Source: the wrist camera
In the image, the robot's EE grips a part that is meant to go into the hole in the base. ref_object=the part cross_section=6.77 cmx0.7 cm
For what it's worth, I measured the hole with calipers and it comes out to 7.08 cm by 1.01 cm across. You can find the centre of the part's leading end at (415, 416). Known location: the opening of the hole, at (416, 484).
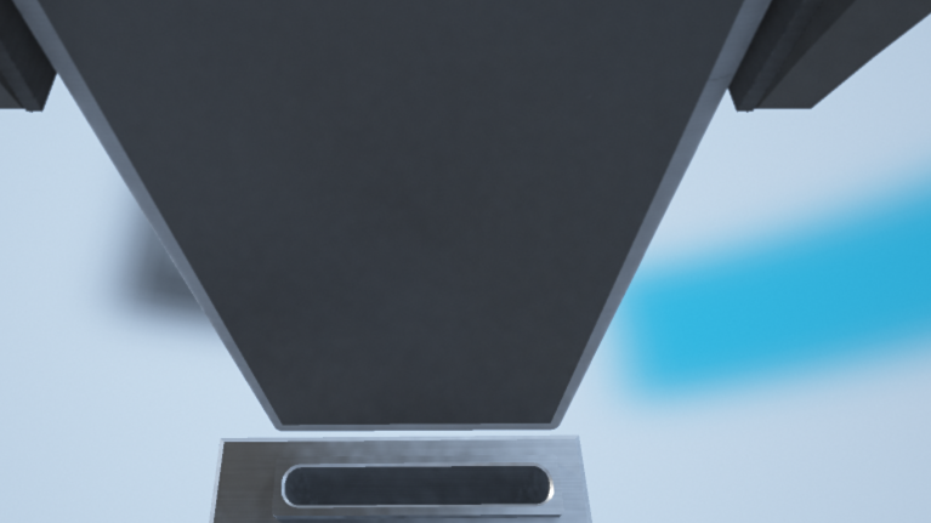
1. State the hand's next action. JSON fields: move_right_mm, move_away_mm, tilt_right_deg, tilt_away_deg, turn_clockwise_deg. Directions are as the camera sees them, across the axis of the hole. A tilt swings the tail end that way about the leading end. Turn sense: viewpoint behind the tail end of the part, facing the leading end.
{"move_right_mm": 0.8, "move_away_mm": -8.5, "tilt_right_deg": 2, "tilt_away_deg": 0, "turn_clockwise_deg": -1}
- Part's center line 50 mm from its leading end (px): (409, 316)
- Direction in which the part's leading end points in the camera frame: [0.05, 0.52, 0.85]
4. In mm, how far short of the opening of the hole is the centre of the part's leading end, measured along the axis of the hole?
Hard to tell from nearly end-on: probably 18 to 37 mm. A side view would help.
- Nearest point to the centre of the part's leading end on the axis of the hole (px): (417, 452)
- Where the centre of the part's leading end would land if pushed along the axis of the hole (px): (414, 453)
